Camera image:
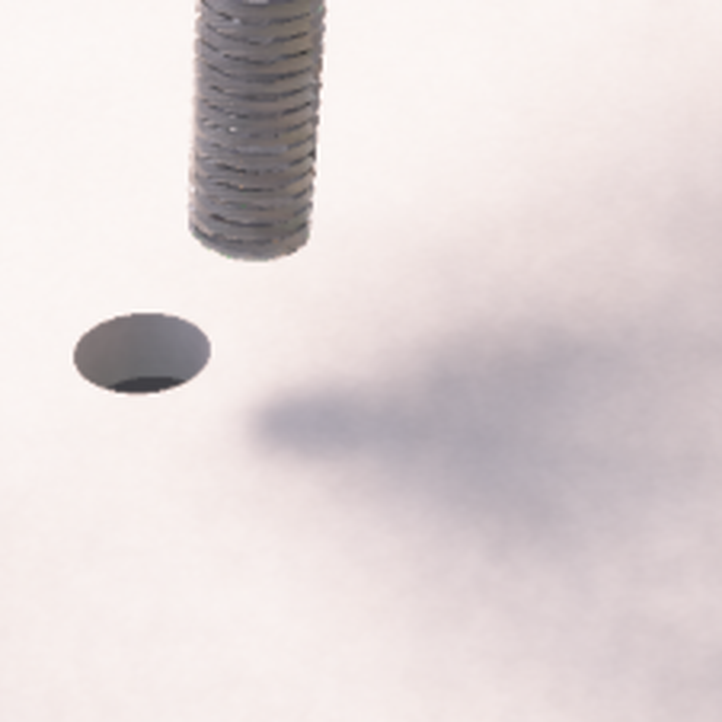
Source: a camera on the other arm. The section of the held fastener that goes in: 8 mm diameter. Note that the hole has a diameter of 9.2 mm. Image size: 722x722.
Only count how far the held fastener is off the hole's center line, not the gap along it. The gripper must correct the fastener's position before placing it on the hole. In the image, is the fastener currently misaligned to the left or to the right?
To the right

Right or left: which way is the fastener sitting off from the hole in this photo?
right

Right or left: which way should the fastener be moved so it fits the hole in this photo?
left

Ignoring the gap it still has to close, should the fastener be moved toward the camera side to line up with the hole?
No

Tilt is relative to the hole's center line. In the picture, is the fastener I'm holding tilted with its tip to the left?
Yes

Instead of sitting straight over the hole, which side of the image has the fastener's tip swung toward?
Left
